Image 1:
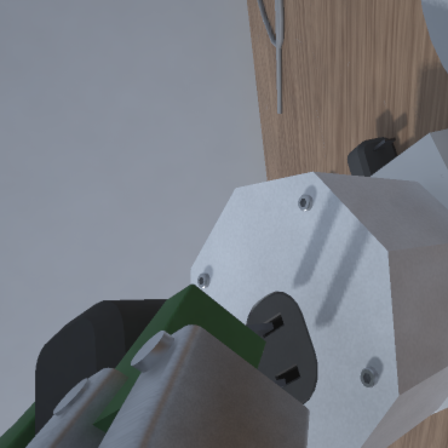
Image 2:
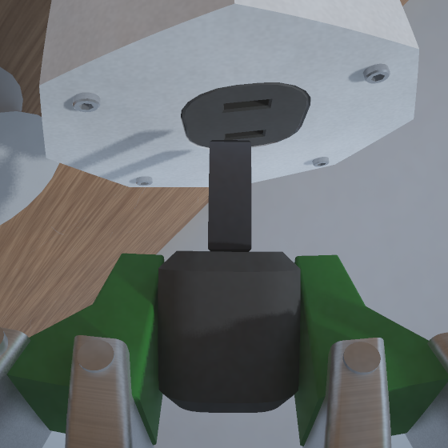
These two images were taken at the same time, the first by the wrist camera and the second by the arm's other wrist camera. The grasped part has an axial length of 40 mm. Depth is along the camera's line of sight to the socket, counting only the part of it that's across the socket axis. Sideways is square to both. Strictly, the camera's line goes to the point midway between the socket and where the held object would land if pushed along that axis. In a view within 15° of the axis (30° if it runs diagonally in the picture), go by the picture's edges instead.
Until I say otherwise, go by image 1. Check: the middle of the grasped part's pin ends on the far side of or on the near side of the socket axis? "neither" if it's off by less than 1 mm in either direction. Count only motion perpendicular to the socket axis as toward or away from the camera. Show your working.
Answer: Image 1: tip at (270, 358), socket at (279, 350)
Image 2: tip at (230, 150), socket at (245, 121)
Let g be the gap along the axis, d the offset away from image 1's camera, and s the offset downward in image 1
s ≈ 1.0 mm
In image 1 it looks 2.2 mm out along the axis: 0.77 g + 0.63 d = 2.2
In image 2 it looks -3.2 mm across the axis (right is positive): 0.97 d + 0.24 s = -3.2
Solving: g = 5.8 mm, d = -3.5 mm
So: near side

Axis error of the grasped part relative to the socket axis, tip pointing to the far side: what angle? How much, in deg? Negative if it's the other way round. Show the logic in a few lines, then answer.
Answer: If it were straight, the grasped part would be seen about 52° from end-on
It's seen about 46° from end-on
Its tail end leans 52 - 46 = 6° to the near side, so its tip points to the far side
So: 6

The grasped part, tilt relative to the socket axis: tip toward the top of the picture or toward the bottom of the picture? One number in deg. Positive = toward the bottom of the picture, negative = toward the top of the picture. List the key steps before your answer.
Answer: Tip at (270, 358)
30 mm back along its center line: (135, 382)
If it were straight, that would be at (125, 407)
The difference has a component of 21.4 px toward the top of the picture
At about 6.16 px/mm, that's 21.4 / 6.16 = 3.5 mm
Its tail end leans asin(3.5 / 30) = 7° that way, so its tip points toward the bottom of the picture
So: 7
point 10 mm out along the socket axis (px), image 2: (252, 175)
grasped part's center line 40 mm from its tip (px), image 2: (228, 388)
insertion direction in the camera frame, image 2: [-0.11, -0.94, 0.32]
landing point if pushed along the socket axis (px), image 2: (226, 120)
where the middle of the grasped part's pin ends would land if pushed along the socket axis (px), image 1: (290, 351)

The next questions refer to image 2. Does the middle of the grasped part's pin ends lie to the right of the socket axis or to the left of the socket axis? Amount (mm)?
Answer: left, 3.2 mm
